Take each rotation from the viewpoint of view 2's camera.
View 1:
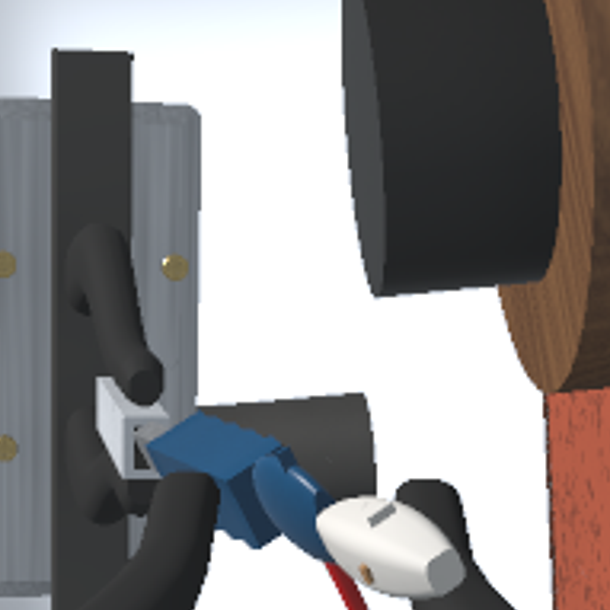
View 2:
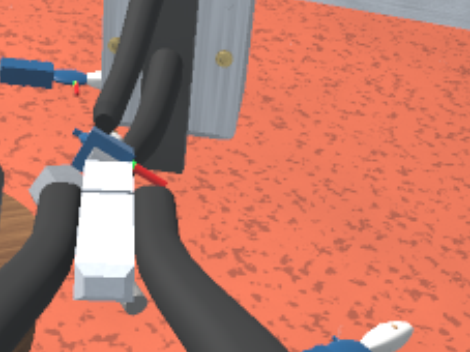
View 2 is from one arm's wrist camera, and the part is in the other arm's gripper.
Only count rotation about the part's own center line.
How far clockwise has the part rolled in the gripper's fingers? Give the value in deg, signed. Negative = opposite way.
29
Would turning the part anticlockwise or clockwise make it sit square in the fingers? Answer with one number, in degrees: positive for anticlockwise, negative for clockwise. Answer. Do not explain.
29
